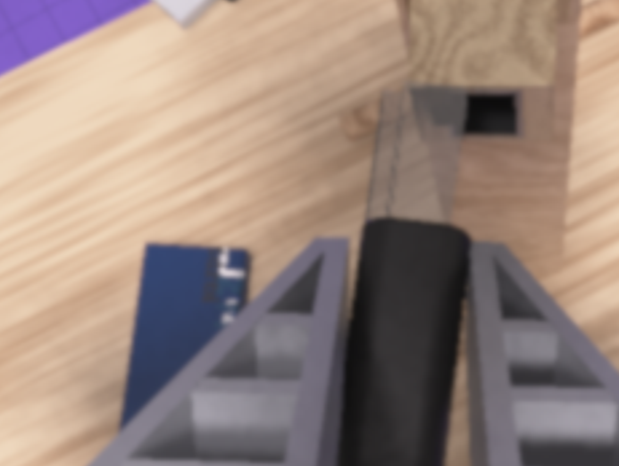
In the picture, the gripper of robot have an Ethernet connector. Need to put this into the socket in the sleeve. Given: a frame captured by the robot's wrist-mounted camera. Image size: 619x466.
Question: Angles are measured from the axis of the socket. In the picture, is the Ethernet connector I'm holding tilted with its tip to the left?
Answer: No
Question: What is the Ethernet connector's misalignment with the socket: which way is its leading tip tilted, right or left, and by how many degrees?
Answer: Right, 6 degrees
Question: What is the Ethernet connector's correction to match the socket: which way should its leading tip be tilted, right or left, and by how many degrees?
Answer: Left, 6 degrees
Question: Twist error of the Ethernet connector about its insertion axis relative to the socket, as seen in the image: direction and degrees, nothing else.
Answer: clockwise 6°
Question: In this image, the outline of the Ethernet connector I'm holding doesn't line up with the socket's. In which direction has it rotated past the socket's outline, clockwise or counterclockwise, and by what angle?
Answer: Clockwise, 6°.
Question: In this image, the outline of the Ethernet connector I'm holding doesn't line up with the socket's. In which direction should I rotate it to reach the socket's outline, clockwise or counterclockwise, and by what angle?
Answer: Counterclockwise, 6°.
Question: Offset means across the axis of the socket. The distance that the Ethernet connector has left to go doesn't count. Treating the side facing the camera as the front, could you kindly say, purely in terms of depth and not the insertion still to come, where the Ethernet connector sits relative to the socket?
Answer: In front of it
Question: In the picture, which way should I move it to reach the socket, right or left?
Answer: right
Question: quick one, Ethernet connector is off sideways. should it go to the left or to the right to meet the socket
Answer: to the right
